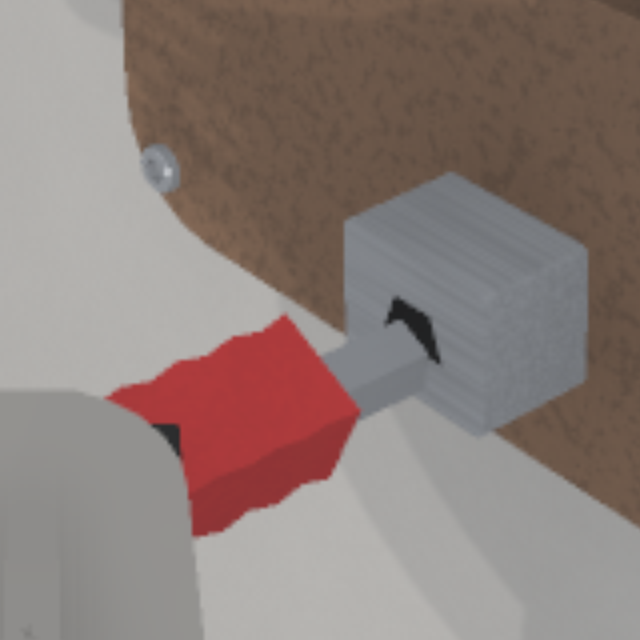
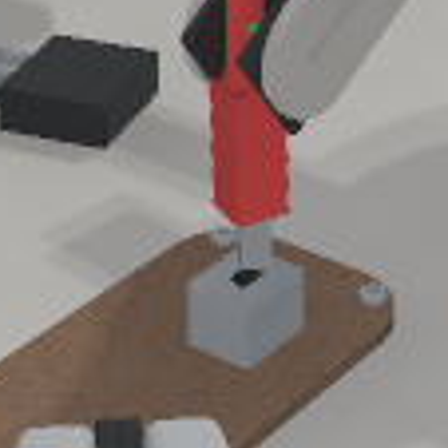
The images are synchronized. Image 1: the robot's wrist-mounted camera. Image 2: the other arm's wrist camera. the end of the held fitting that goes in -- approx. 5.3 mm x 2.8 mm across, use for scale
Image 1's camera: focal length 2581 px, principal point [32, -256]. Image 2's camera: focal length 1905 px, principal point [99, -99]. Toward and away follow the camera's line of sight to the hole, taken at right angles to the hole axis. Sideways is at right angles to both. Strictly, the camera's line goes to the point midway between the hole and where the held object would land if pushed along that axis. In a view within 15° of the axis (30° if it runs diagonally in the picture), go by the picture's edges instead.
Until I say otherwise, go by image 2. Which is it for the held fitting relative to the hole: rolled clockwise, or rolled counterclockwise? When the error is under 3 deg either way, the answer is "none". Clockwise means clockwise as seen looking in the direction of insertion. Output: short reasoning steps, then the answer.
Across its tip, its midline runs from [237, 266] to [267, 256]
Matched to the hole, that would run from [242, 269] to [262, 253]
So it's rolled about 24° clockwise
Answer: Clockwise
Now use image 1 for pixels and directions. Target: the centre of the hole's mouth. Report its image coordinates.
[412, 326]
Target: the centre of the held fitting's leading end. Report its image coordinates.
[409, 347]
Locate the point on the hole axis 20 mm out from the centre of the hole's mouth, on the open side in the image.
[191, 436]
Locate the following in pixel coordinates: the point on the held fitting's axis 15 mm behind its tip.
[239, 427]
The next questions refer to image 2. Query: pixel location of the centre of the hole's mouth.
[245, 276]
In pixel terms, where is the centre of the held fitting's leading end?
[252, 261]
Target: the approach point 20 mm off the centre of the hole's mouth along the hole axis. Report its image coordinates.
[244, 156]
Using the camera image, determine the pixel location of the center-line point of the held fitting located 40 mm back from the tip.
[245, 17]
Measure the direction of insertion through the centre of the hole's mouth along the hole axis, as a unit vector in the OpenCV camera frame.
[0.04, 0.94, 0.35]
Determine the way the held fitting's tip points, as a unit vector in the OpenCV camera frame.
[0.05, 0.93, 0.37]
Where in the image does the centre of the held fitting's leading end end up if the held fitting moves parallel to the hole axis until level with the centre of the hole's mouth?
[252, 272]
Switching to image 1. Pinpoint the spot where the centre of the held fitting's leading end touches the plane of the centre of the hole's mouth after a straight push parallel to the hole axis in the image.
[428, 338]
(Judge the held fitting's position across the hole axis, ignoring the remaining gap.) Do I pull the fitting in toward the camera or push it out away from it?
Push it out away from the camera, 1.2 mm.
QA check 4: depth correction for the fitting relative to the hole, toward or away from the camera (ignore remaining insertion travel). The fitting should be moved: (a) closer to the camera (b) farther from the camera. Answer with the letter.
b
